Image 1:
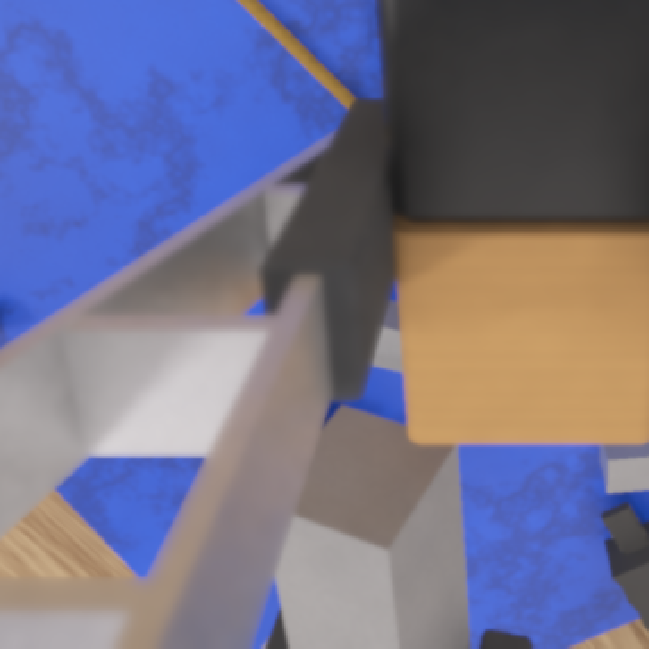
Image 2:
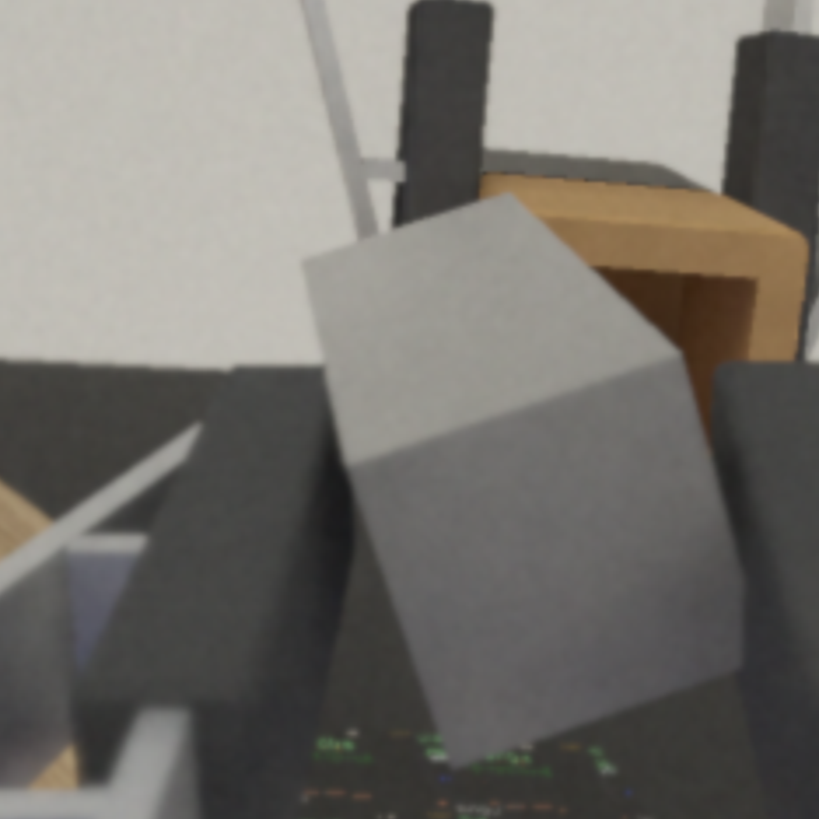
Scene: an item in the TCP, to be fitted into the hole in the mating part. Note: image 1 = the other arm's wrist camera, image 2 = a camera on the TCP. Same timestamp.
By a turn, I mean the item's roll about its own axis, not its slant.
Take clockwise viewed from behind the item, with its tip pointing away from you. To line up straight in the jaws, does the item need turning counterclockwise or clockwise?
Clockwise
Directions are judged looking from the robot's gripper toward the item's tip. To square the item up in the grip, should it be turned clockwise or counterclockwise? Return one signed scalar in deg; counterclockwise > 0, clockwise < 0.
-16.3
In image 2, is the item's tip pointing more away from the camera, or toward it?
Away
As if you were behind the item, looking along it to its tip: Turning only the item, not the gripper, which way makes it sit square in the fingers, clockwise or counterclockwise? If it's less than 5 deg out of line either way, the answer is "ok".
Clockwise
